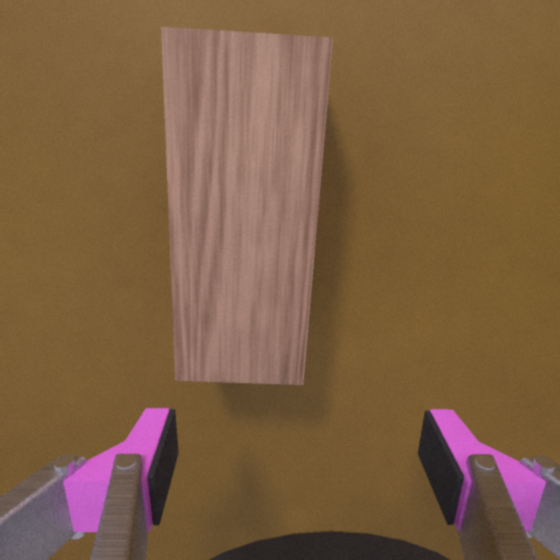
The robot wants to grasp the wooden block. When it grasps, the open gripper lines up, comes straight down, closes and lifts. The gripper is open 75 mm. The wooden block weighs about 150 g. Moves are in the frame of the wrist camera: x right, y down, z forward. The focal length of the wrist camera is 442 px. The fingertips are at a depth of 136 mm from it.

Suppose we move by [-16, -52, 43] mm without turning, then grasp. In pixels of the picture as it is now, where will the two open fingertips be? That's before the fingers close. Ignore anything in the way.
[162, 265] and [347, 268]

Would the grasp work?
Yes
